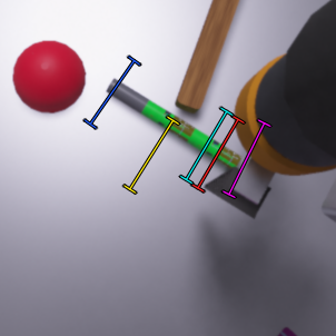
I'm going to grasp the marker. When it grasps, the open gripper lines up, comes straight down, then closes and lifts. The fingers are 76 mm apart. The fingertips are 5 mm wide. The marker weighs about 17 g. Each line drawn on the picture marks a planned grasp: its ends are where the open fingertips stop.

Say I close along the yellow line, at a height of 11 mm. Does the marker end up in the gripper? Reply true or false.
false
